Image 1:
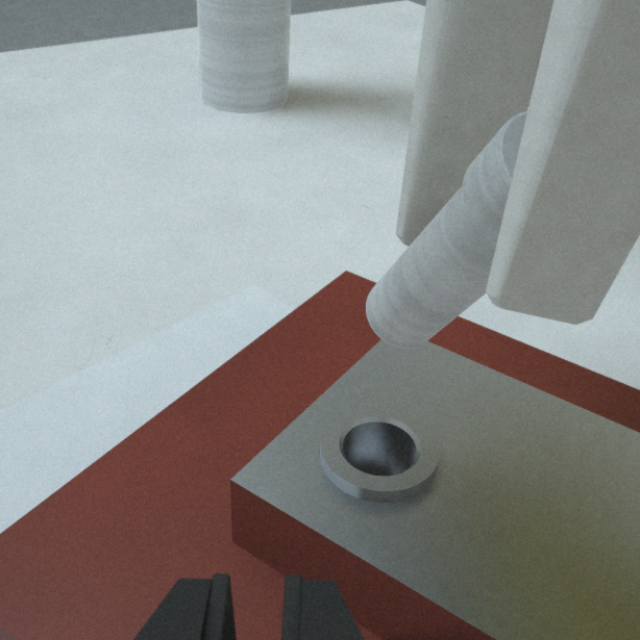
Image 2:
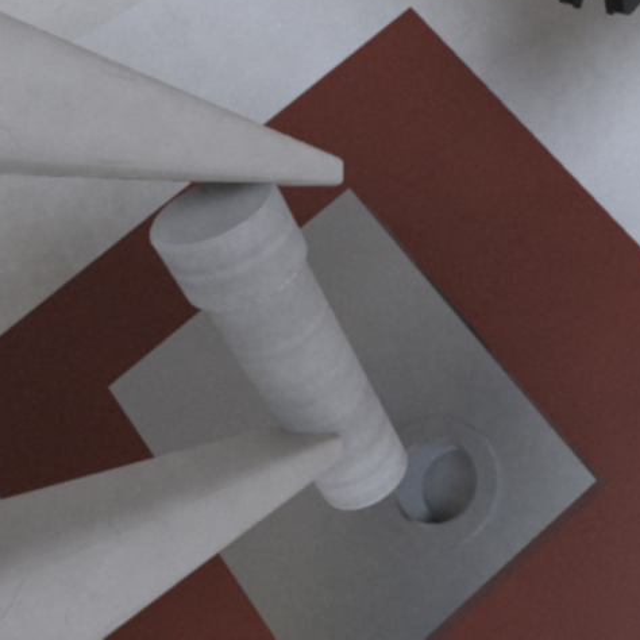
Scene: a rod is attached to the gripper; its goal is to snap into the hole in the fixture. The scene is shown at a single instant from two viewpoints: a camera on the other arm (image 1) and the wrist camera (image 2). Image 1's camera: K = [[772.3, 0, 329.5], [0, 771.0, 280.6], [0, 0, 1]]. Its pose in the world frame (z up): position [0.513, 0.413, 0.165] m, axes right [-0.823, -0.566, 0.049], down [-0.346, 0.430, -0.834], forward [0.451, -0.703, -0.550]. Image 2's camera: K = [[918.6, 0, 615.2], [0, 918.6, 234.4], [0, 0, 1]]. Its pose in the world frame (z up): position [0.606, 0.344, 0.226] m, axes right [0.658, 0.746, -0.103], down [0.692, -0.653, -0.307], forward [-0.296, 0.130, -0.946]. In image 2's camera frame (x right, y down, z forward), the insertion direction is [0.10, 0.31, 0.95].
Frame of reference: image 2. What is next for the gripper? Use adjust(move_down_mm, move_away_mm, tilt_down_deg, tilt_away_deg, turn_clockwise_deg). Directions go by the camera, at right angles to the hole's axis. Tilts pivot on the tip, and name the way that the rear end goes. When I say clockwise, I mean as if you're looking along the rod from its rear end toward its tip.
adjust(-0.4, -1.2, 32, -14, 0)
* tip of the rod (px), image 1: (401, 312)
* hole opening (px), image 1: (379, 444)
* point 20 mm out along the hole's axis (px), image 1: (388, 369)
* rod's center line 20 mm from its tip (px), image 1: (448, 267)
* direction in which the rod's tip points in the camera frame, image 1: [-0.29, 0.39, 0.87]
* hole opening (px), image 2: (434, 482)
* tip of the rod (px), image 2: (364, 472)
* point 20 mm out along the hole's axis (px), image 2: (399, 476)
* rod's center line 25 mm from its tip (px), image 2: (299, 359)
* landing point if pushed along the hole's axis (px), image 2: (427, 483)
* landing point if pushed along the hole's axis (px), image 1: (385, 443)

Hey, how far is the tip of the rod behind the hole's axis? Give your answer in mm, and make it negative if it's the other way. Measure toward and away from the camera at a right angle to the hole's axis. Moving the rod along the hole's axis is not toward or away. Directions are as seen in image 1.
0.6
